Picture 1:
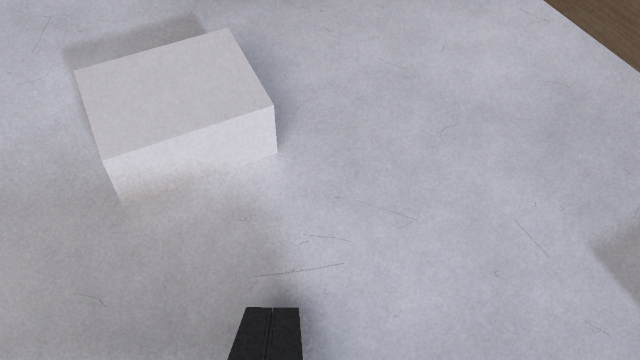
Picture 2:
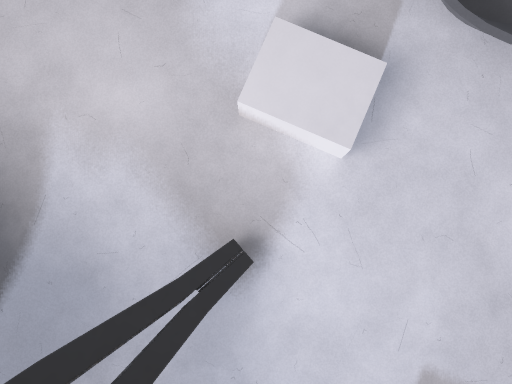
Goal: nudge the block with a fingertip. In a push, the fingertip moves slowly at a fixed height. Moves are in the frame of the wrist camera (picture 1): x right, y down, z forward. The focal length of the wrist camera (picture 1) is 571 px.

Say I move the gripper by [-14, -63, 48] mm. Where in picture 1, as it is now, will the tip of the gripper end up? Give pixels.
[242, 97]

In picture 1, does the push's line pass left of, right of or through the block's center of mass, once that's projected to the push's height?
Right of it

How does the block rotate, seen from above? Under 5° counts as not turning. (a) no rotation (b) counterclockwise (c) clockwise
b

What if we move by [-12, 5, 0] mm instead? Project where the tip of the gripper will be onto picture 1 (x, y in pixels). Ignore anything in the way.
[222, 353]

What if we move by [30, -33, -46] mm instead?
[441, 201]
